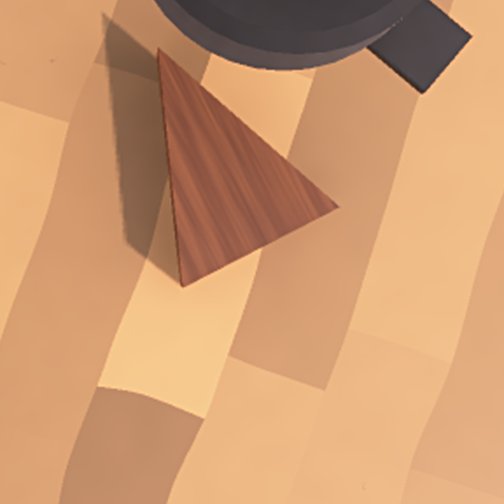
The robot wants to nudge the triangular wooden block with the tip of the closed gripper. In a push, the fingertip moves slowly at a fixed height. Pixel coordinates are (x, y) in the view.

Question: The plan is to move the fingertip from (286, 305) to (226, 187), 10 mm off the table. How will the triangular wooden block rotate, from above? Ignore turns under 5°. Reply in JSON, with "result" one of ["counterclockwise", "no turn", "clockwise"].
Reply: {"result": "no turn"}
